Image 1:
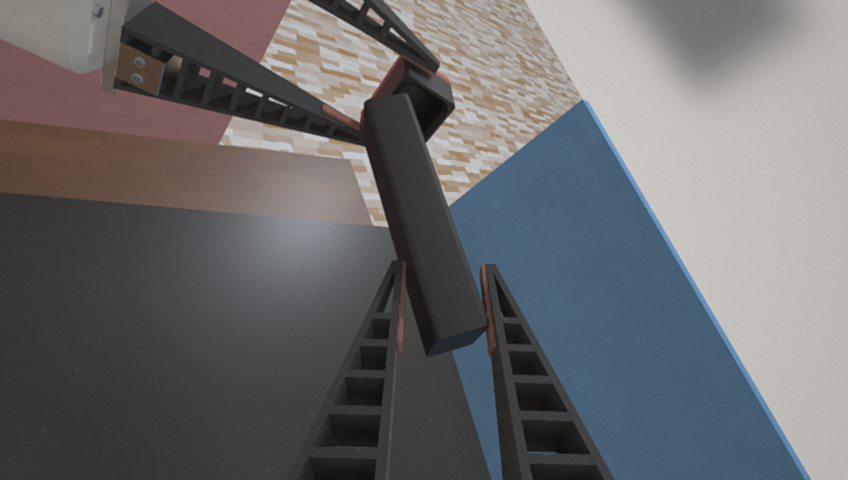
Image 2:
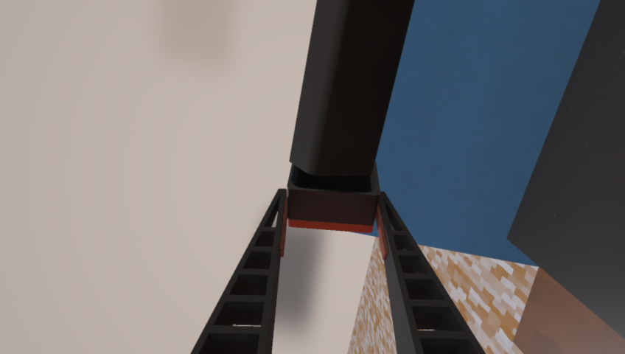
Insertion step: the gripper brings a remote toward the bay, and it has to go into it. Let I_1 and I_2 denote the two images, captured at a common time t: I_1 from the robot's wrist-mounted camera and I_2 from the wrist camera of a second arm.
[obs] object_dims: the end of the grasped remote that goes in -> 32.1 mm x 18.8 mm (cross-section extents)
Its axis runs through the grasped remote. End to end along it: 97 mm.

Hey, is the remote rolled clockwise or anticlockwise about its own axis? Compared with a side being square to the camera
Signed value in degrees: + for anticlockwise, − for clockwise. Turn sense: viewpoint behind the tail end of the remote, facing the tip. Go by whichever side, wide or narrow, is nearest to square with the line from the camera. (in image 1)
-13

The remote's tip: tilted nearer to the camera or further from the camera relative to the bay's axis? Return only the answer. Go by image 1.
Nearer

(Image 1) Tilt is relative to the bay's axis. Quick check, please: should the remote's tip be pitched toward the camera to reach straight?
No

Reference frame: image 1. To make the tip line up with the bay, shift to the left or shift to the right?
Right

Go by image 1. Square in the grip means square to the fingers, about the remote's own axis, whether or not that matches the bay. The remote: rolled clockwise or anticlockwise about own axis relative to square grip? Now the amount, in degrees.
4° clockwise

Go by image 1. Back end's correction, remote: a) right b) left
b

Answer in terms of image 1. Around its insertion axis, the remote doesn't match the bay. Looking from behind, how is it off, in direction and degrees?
Counter-clockwise by 33°

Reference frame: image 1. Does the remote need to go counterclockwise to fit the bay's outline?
No

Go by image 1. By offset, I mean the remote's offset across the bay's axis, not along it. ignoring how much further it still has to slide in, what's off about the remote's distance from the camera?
it's too close

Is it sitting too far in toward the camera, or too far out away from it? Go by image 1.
Too far in toward the camera
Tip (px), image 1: [385, 122]
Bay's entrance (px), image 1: [406, 124]
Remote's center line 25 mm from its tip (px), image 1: [401, 170]
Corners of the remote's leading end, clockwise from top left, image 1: [363, 99], [409, 92], [404, 141], [364, 148]
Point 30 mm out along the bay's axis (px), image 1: [408, 164]
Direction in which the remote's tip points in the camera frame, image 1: [-0.29, -0.88, 0.37]
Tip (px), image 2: [330, 168]
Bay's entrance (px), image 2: [334, 173]
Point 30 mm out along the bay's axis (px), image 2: [339, 114]
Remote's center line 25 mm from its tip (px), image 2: [343, 107]
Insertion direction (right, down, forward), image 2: [-0.04, 0.80, 0.61]
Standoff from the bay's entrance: 11.6 mm
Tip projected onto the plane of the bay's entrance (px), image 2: [329, 189]
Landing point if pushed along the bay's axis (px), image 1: [385, 107]

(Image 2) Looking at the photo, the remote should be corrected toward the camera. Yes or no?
No

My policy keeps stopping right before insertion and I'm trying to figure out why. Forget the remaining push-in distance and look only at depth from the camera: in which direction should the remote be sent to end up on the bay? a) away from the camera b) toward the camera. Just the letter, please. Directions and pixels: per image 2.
a
